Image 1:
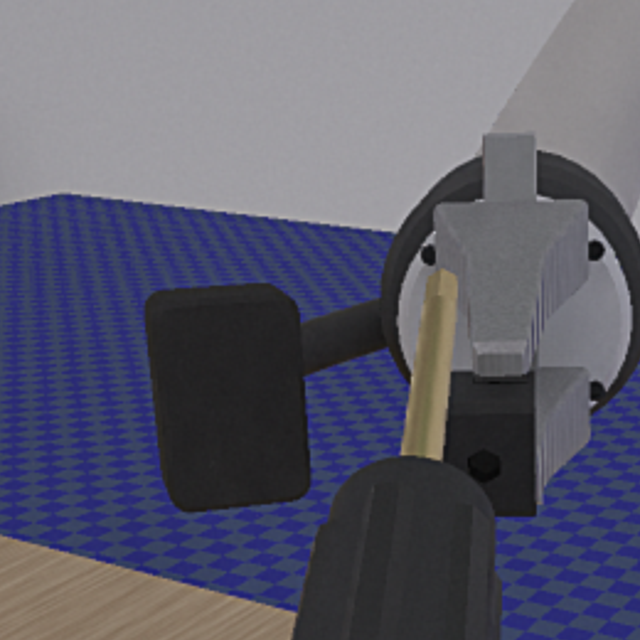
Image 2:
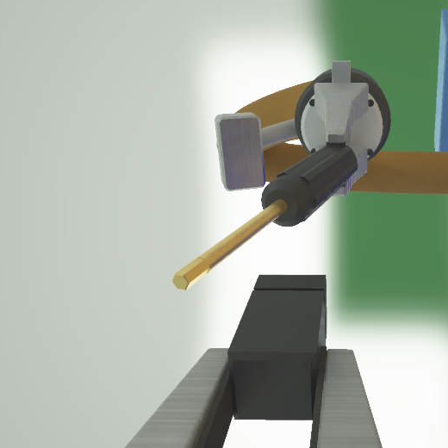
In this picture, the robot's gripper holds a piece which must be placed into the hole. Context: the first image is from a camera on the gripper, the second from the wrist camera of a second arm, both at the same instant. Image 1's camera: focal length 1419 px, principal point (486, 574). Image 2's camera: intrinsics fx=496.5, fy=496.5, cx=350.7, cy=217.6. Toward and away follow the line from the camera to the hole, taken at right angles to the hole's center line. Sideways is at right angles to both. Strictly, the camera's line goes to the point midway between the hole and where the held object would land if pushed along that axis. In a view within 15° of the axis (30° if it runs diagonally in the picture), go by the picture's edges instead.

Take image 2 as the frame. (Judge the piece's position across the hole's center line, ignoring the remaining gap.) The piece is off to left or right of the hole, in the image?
Left

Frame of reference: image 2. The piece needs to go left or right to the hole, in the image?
Right

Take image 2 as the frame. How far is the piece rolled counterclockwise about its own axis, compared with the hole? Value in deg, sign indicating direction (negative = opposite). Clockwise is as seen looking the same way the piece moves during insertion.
0

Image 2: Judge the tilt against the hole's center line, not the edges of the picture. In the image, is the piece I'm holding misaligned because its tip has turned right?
No

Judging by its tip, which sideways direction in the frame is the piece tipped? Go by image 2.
Left
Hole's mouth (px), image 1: (484, 466)
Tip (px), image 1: (442, 283)
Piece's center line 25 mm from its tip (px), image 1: (433, 359)
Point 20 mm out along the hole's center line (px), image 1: (478, 503)
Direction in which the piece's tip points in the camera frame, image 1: [0.03, -0.58, 0.82]
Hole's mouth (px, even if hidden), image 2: (293, 302)
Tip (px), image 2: (179, 282)
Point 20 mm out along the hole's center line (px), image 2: (301, 268)
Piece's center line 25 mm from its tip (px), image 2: (228, 245)
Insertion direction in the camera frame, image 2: [-0.01, 0.34, -0.94]
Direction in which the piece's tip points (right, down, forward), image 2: [-0.27, 0.33, -0.91]
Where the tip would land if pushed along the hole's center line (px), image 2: (178, 283)
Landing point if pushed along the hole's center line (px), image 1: (443, 282)

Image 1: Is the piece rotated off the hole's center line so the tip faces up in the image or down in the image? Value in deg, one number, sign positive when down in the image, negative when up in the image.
-15
